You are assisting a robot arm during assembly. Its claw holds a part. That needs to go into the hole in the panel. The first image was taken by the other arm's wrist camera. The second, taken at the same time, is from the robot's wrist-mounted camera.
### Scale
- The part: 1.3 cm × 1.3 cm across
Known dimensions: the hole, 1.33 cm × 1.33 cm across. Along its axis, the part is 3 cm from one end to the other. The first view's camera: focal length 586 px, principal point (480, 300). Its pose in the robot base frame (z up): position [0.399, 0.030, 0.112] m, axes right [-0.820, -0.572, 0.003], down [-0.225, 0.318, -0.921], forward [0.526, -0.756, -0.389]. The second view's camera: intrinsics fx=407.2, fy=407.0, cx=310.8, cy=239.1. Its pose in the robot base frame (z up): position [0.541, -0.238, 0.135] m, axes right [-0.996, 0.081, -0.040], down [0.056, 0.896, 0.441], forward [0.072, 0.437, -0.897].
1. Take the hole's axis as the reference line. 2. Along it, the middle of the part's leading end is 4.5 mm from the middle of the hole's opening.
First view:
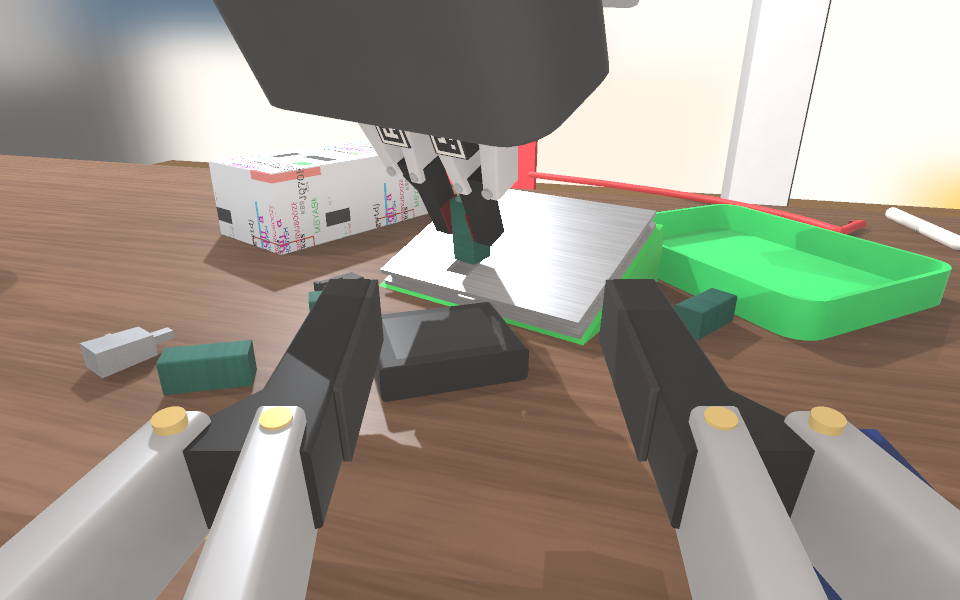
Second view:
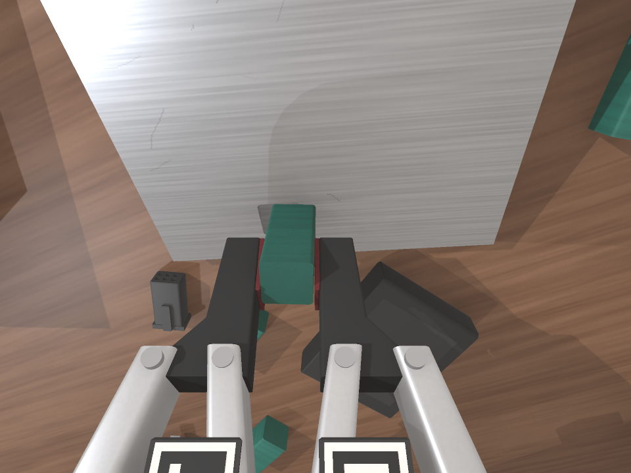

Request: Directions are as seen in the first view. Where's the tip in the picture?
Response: (472, 257)
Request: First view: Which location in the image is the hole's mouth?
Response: (464, 265)
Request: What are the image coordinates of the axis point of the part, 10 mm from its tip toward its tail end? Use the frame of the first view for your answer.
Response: (471, 237)
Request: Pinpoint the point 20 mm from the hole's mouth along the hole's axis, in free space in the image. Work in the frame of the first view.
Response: (455, 231)
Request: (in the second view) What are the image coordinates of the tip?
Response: (294, 223)
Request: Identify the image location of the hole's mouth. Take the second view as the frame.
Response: (281, 219)
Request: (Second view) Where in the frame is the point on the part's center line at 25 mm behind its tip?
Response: (288, 272)
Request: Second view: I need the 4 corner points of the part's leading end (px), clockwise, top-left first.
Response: (272, 203), (315, 204), (315, 241), (274, 240)
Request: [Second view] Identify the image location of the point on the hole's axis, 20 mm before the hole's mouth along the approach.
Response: (276, 267)
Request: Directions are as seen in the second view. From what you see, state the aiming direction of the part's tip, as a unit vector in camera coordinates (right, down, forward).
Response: [0.03, -0.54, 0.84]
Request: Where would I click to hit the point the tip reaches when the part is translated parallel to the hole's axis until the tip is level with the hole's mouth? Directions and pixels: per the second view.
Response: (294, 213)
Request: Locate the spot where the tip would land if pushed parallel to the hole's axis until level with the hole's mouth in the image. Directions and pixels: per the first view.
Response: (474, 264)
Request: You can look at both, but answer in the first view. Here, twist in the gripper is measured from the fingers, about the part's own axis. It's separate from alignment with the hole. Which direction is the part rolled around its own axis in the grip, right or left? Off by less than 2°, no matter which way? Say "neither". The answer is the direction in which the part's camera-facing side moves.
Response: neither
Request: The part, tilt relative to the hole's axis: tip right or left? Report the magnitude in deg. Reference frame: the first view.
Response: Left, 9°
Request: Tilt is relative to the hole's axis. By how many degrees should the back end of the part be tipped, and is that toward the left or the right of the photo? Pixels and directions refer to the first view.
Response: 9°, toward the left.
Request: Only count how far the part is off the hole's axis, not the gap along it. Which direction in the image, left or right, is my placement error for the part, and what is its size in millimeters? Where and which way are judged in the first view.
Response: Right, 5.0 mm
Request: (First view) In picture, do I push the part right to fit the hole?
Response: No
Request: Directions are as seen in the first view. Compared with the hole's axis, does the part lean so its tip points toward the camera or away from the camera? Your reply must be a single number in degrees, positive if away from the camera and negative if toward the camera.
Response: -10
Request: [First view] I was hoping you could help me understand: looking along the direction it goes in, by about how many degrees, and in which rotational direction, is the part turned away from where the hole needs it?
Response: 5° clockwise
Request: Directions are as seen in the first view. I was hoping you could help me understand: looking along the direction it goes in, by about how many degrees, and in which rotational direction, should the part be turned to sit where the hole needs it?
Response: 5° counterclockwise
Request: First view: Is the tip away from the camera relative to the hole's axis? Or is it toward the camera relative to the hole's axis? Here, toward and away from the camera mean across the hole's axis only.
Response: Toward
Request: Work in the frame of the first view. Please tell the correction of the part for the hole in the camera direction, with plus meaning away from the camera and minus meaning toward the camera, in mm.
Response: +1.5 mm
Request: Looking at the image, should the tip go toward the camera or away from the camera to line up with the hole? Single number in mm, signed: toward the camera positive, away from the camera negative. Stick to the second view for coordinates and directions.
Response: -3.0
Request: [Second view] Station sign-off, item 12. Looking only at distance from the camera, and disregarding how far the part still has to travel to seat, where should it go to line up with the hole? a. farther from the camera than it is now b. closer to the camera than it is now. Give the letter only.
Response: a
